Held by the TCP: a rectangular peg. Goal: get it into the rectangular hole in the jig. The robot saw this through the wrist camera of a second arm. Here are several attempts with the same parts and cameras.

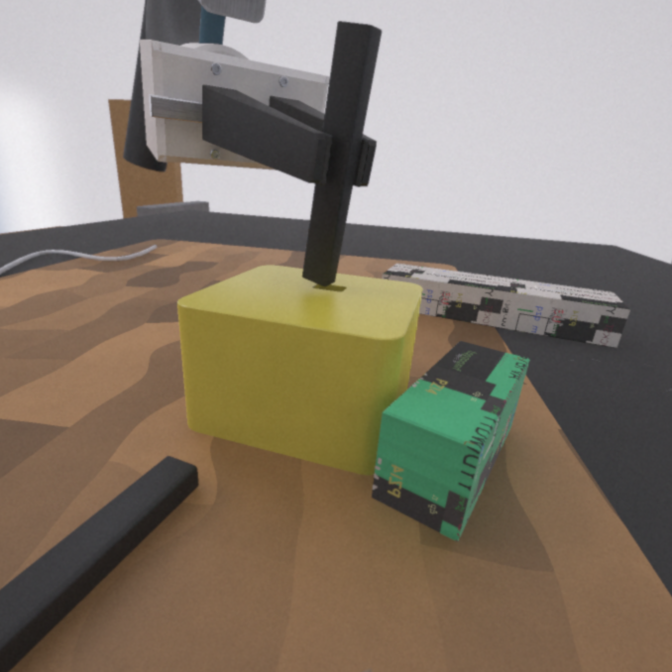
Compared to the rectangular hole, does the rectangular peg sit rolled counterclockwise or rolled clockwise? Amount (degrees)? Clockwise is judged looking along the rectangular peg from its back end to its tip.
14° clockwise
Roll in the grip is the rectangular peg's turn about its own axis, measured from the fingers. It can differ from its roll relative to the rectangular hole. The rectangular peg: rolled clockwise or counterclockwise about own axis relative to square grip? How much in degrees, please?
31° counterclockwise
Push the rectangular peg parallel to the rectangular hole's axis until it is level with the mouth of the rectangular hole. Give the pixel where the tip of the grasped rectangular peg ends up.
(318, 286)

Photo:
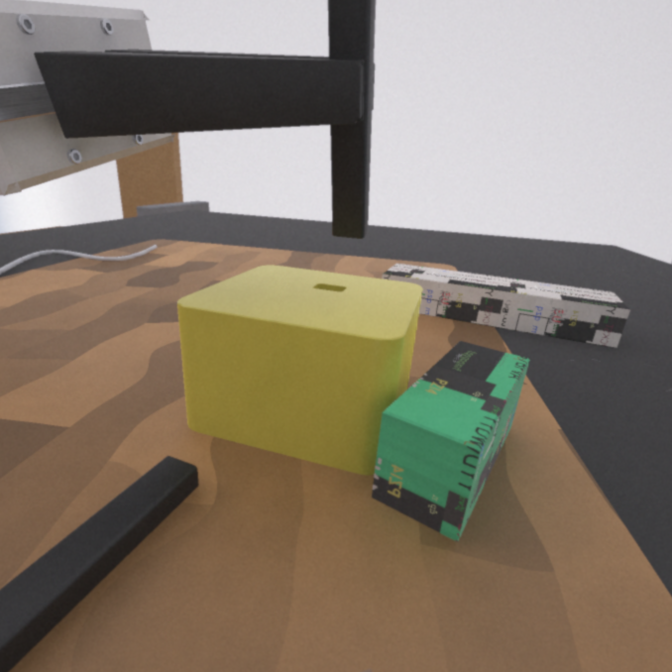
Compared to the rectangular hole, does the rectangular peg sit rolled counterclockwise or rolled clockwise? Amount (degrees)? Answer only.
0°
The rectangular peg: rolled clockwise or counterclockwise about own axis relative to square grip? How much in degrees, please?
0°
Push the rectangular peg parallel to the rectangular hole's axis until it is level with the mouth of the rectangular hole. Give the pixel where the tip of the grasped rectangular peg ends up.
(345, 293)

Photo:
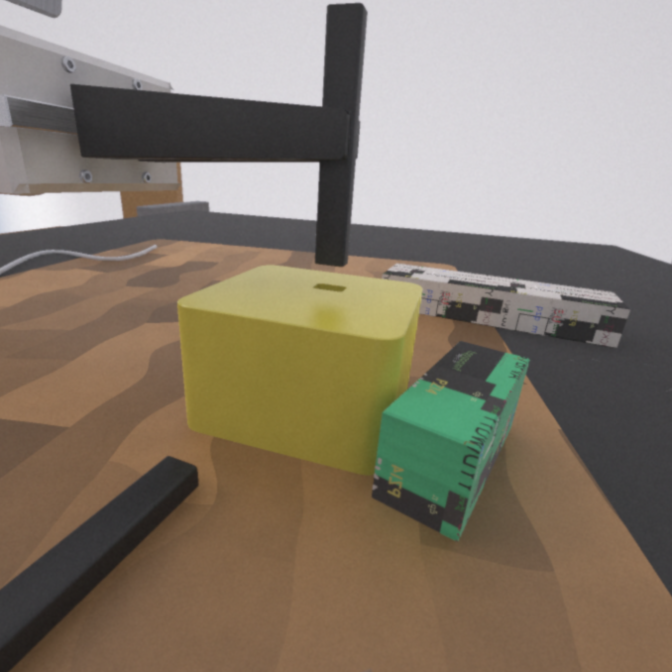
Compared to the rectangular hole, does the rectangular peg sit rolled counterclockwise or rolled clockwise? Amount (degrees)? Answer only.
0°
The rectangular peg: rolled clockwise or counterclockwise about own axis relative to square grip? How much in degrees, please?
0°
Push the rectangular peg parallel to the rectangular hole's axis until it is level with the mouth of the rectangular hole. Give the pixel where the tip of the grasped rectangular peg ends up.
(329, 287)

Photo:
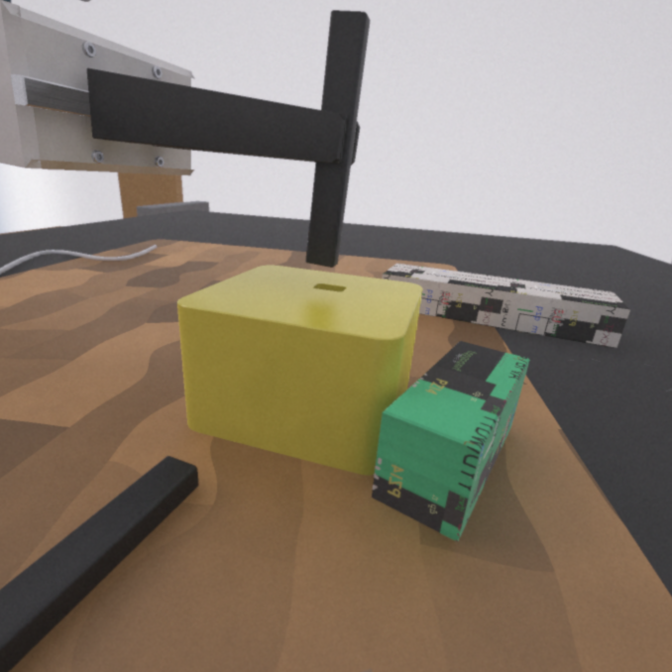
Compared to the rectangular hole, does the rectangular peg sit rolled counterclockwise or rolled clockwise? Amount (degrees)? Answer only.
1° counterclockwise
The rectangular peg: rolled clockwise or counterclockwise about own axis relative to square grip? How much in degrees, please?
6° counterclockwise
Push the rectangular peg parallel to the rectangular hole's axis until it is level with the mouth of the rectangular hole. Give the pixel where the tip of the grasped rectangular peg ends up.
(320, 284)

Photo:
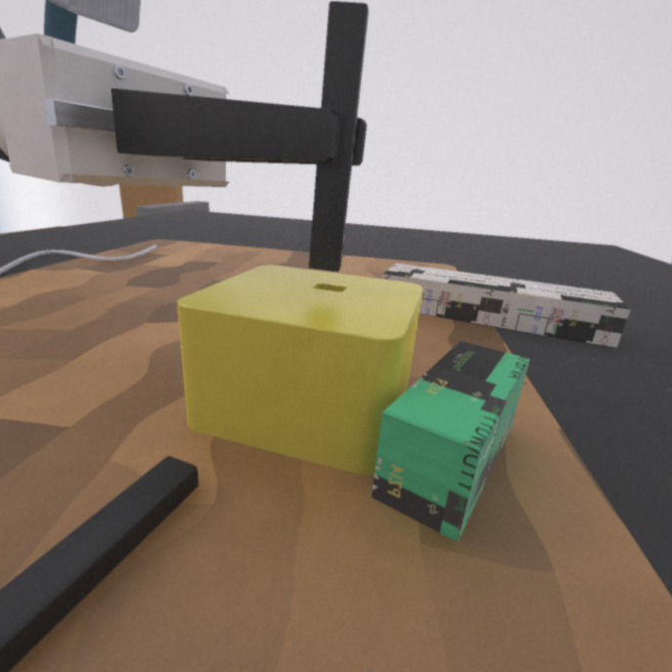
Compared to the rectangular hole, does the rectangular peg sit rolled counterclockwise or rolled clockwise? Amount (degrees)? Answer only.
9° counterclockwise
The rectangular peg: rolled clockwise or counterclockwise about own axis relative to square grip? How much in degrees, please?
26° counterclockwise
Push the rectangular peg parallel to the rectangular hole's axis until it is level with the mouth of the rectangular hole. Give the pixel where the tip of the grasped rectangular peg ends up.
(323, 289)

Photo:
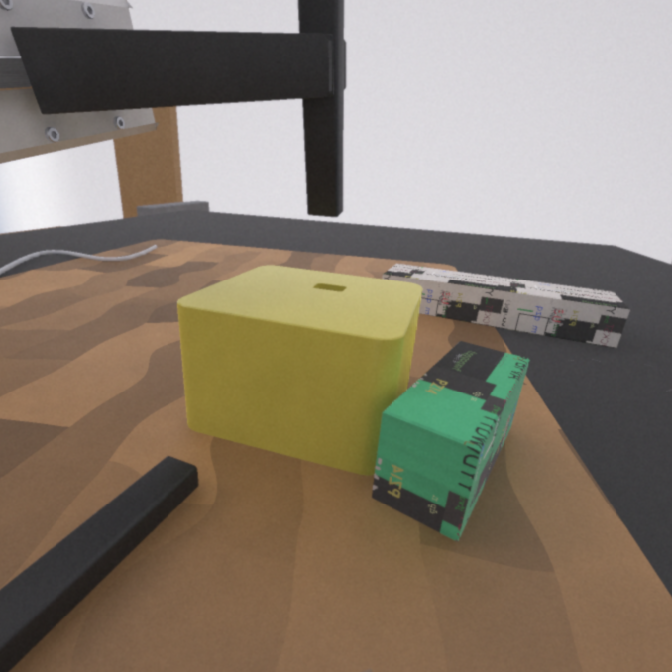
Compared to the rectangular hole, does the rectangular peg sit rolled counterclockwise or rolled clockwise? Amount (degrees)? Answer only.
0°
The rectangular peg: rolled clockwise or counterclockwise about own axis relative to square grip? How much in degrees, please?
0°
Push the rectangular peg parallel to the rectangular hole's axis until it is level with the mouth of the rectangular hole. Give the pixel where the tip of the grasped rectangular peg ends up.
(321, 289)

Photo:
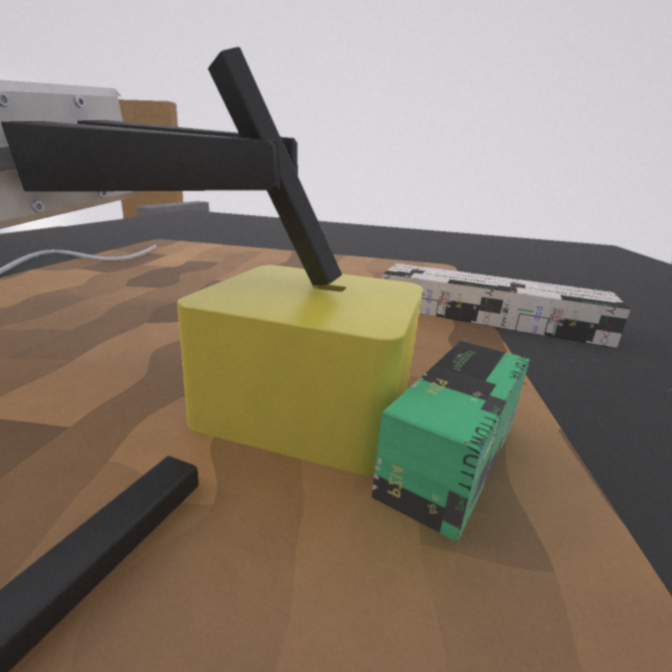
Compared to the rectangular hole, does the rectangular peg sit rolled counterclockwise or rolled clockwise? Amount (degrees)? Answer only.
30° clockwise
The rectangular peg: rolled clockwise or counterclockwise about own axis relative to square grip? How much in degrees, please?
29° clockwise
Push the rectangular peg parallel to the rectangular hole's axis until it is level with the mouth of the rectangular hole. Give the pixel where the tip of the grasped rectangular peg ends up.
(327, 288)
